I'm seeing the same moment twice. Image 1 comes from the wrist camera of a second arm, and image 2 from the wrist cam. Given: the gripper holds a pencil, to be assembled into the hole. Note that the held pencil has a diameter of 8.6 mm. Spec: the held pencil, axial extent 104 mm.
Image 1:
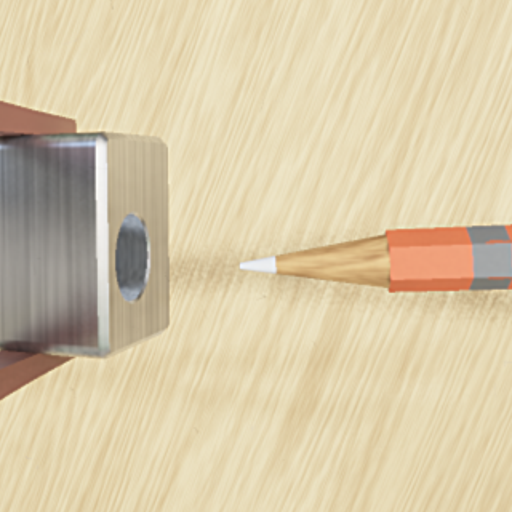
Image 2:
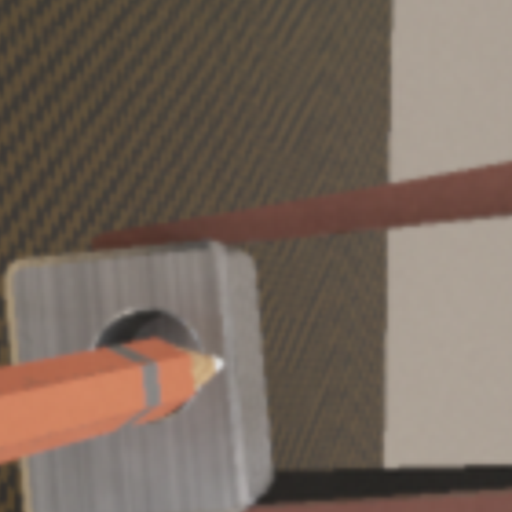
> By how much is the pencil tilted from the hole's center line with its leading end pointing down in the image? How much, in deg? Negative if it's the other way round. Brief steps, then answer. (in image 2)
Leading end at (219, 363)
50 mm back along its center line: (49, 403)
If it were straight, that would be at (164, 370)
The difference has a component of 34.1 px down in the image
At about 10.44 px/mm, that's 34.1 / 10.44 = 3.3 mm
Its back end leans asin(3.3 / 50) = 4° that way, so its leading end points up in the image
Answer: -4
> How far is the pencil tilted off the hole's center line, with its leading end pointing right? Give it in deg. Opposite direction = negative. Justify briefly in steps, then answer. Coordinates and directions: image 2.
Leading end at (219, 363)
50 mm back along its center line: (49, 403)
If it were straight, that would be at (164, 370)
The difference has a component of 117.3 px left
At about 10.47 px/mm, that's 117.3 / 10.47 = 11.2 mm
Its back end leans asin(11.2 / 50) = 13° that way, so its leading end points right
Answer: +13
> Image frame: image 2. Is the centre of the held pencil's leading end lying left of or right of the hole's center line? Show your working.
Leading end at (219, 363), hole at (146, 365)
Gap along the axis ≈ 21.3 mm
Pushed straight in, it lands at (236, 360)
Its miss has a component of 90.9 px right
Scale that way ≈ 7.88 px/mm
Offset = 90.9 / 7.88 = 11.5 mm
Answer: right
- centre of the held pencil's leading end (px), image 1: (240, 266)
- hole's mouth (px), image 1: (133, 257)
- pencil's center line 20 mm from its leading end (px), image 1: (388, 261)
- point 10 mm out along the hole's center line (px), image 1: (191, 259)
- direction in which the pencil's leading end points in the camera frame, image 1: [-0.97, 0.05, 0.26]
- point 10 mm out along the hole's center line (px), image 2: (134, 366)
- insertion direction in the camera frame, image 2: [0.32, -0.03, 0.95]
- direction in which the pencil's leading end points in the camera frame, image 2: [0.52, -0.10, 0.85]
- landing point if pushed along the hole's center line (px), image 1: (104, 261)
